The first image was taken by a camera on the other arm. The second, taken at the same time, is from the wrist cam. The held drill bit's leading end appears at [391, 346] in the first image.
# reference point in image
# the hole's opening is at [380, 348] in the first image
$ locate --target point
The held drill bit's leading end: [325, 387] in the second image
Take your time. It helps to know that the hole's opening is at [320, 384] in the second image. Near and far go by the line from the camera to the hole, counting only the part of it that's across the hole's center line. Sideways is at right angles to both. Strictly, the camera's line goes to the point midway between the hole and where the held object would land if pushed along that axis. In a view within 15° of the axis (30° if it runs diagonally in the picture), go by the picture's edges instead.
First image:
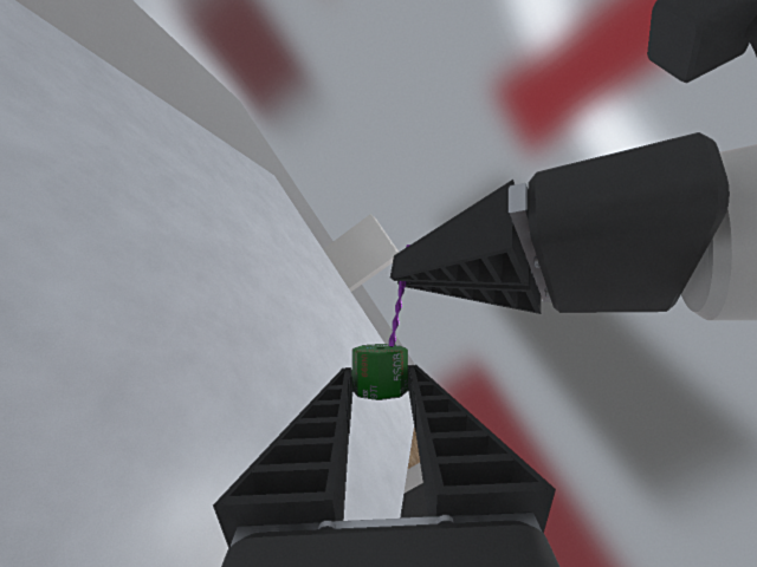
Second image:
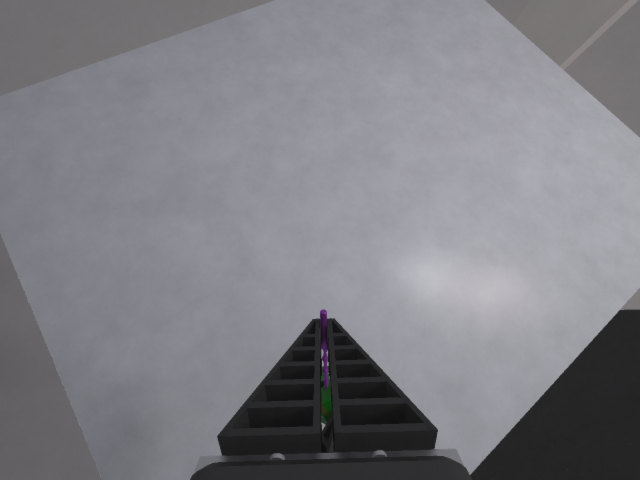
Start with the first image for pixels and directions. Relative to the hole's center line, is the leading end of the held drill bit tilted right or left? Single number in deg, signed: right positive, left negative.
-11

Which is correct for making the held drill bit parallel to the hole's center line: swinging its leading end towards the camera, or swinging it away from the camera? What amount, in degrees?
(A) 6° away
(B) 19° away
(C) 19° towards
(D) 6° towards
B
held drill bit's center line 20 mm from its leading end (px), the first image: [397, 312]
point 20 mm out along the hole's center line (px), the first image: [380, 311]
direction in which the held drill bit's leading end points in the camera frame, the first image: [-0.19, 0.92, -0.35]
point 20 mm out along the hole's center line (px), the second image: [308, 365]
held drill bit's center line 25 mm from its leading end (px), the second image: [324, 360]
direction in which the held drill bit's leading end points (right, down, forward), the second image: [0.03, 0.93, 0.37]
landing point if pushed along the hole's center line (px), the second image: [326, 388]
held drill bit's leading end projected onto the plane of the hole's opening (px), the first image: [391, 347]

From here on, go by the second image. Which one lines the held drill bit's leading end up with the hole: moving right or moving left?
left
